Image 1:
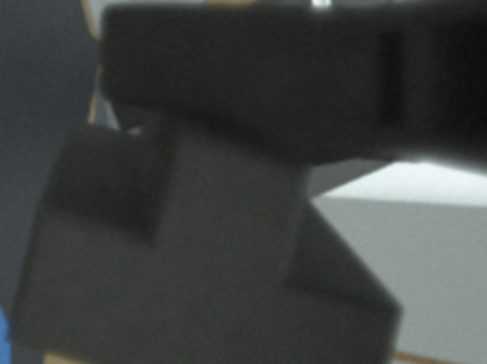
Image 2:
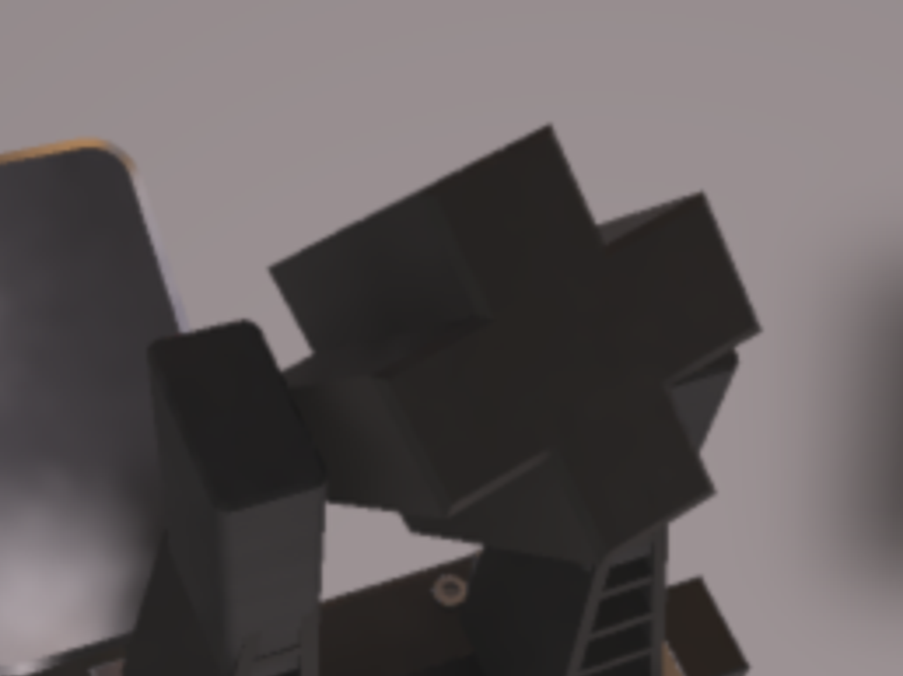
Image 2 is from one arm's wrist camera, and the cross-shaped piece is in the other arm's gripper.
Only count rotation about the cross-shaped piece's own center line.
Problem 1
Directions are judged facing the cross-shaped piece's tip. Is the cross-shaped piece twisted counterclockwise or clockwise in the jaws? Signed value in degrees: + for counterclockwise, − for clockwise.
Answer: 13
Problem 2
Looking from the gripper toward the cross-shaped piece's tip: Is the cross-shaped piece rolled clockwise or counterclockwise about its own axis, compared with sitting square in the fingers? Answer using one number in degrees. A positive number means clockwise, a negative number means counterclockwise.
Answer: 13
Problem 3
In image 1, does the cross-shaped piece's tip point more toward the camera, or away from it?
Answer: Away
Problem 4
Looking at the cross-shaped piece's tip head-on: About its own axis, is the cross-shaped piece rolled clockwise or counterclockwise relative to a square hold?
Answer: Counterclockwise
